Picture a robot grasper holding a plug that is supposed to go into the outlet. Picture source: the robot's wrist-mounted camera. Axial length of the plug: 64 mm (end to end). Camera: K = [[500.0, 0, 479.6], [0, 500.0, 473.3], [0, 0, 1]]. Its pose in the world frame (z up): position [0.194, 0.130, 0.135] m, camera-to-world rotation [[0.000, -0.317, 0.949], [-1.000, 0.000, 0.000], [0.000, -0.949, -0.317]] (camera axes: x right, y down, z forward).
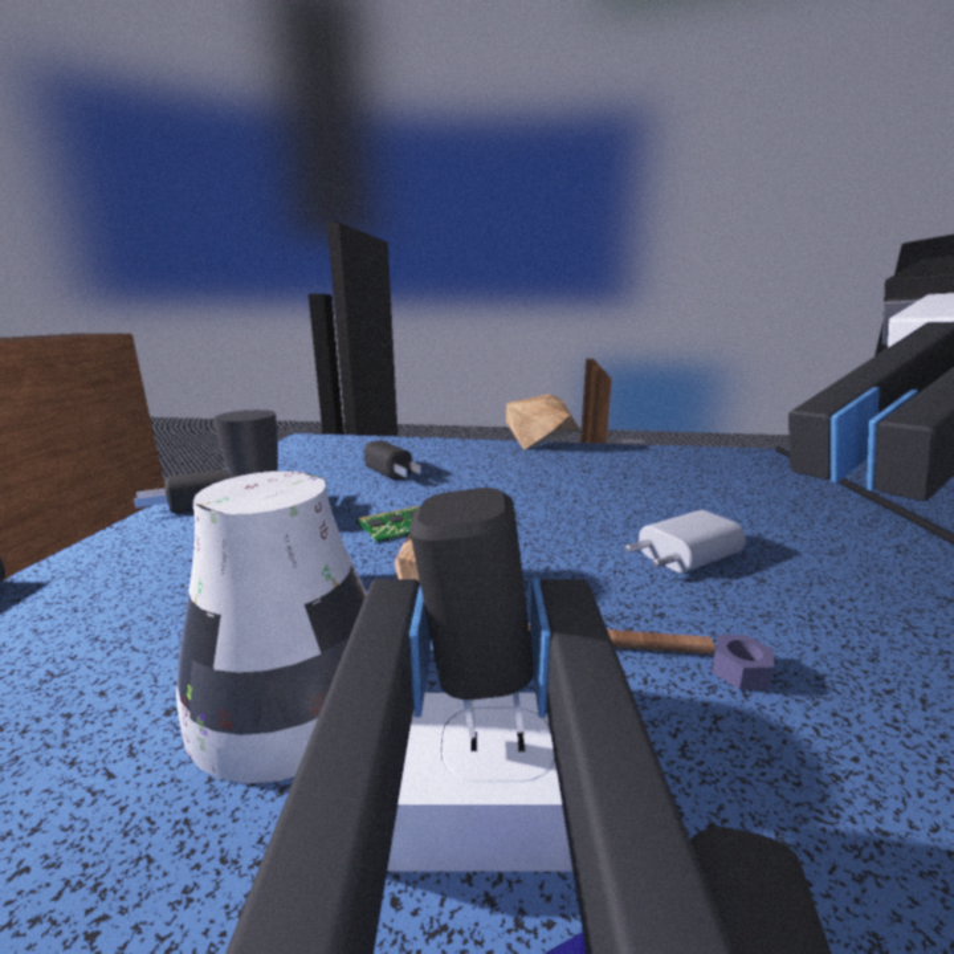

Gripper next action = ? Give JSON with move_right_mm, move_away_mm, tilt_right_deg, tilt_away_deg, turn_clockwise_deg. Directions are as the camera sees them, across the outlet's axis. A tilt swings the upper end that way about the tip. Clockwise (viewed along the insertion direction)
{"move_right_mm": 0.4, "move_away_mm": 0.7, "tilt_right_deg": 8, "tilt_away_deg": 1, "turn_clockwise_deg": 0}

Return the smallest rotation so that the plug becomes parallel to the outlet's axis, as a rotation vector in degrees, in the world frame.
[8, 0, 0]

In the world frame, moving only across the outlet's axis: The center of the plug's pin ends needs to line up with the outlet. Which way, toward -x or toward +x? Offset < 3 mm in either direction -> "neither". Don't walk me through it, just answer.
neither

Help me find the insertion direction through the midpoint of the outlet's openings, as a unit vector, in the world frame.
[0.00, 0.00, -1.00]

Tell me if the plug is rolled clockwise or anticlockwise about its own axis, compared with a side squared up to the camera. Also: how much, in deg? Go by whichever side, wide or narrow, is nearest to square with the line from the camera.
5 degrees clockwise

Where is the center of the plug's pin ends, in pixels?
(496, 726)

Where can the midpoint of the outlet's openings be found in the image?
(497, 741)

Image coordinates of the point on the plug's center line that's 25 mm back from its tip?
(484, 648)

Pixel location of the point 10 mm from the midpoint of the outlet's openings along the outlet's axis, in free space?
(498, 712)

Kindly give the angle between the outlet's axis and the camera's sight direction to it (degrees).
43

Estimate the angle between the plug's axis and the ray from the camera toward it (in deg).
45

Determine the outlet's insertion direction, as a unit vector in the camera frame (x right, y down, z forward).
[0.00, 0.95, 0.32]

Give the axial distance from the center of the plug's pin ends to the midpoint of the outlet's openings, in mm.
6.0

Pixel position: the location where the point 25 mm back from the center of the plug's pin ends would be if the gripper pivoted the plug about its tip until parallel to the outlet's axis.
(497, 647)

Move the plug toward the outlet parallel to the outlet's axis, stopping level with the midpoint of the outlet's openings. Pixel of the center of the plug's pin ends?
(496, 743)
